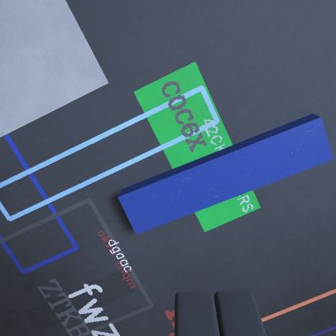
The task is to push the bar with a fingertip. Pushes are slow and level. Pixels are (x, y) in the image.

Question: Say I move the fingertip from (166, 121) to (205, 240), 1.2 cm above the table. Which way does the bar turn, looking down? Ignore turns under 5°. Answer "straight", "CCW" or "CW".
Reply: CCW
